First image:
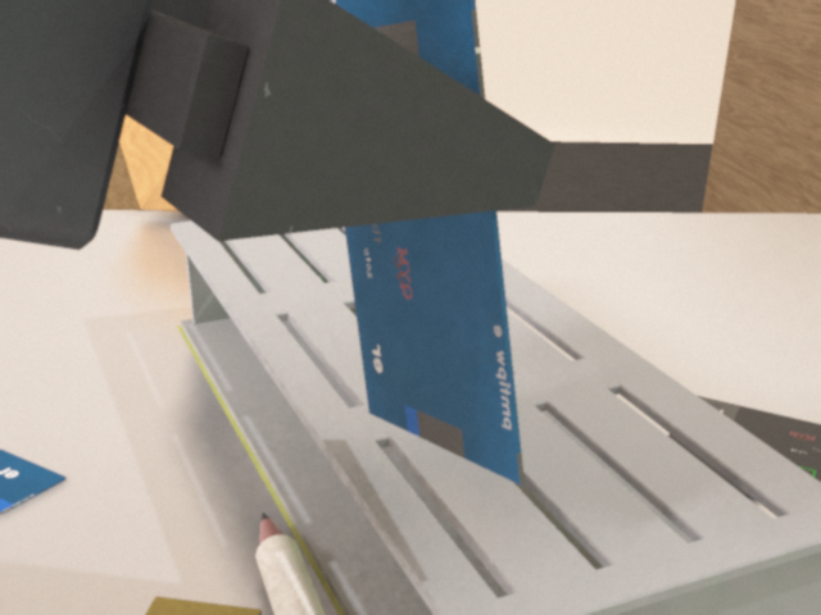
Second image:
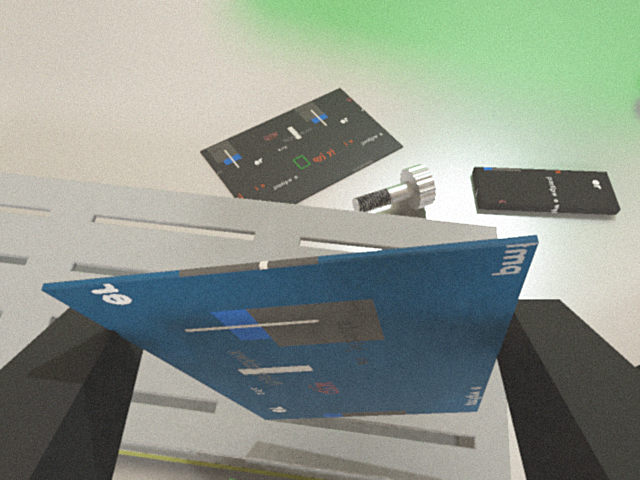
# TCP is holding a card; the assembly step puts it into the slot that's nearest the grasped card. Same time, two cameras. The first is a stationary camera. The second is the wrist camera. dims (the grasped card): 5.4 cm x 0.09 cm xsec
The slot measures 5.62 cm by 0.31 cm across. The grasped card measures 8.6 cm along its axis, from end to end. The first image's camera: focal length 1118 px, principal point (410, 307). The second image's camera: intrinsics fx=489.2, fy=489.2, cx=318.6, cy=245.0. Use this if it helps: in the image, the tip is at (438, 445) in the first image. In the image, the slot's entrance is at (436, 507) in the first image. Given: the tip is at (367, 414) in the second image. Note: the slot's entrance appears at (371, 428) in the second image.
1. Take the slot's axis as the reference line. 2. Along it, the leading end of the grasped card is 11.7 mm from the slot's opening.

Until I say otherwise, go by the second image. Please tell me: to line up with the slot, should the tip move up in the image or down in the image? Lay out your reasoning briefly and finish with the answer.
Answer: Tip at (367, 414), slot at (371, 428)
Gap along the axis ≈ 11.7 mm
Pushed straight in, it lands at (363, 422)
Its miss has a component of 6.3 px up in the image
Scale that way ≈ 3.83 px/mm
Offset = 6.3 / 3.83 = 1.6 mm
Final answer: Down
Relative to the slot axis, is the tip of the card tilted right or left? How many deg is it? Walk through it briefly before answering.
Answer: Tip at (367, 414)
50 mm back along its center line: (330, 359)
If it were straight, that would be at (393, 359)
The difference has a component of 62.2 px left
At about 6.0 px/mm, that's 62.2 / 6.0 = 10.4 mm
Its back end leans asin(10.4 / 50) = 12° that way, so its tip points right
Final answer: 12° right
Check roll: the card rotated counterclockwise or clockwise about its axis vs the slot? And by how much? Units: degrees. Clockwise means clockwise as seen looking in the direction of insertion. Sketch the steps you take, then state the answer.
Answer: Across its tip, its midline runs from (270, 418) to (471, 410)
Matched to the slot, that would run from (272, 405) to (472, 424)
So it's rolled about 7° counterclockwise
Final answer: 7° counterclockwise
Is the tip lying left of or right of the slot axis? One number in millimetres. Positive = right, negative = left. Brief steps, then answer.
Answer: Tip at (367, 414), slot at (371, 428)
Gap along the axis ≈ 11.7 mm
Pushed straight in, it lands at (363, 422)
Its miss has a component of 7.4 px left
Scale that way ≈ 3.64 px/mm
Offset = 7.4 / 3.64 = 2.0 mm
Final answer: -2.0
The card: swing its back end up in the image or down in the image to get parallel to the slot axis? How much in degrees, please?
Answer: 0°
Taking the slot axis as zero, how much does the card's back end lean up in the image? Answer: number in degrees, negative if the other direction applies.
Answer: 0
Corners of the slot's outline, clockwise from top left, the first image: (374, 439), (388, 436), (514, 591), (497, 596)
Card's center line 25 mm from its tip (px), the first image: (422, 313)
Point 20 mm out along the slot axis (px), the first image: (435, 412)
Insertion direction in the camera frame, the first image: [0.02, 0.92, 0.39]
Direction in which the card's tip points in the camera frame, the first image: [0.12, 0.97, 0.22]
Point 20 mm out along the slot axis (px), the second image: (379, 415)
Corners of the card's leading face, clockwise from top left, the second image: (270, 416), (470, 408), (471, 412), (270, 419)
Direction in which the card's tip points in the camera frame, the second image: [0.21, 0.48, 0.85]
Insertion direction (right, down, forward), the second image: [0.00, 0.48, 0.88]
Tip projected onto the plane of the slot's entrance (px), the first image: (438, 499)
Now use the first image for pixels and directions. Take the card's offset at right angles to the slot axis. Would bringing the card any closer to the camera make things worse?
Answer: No
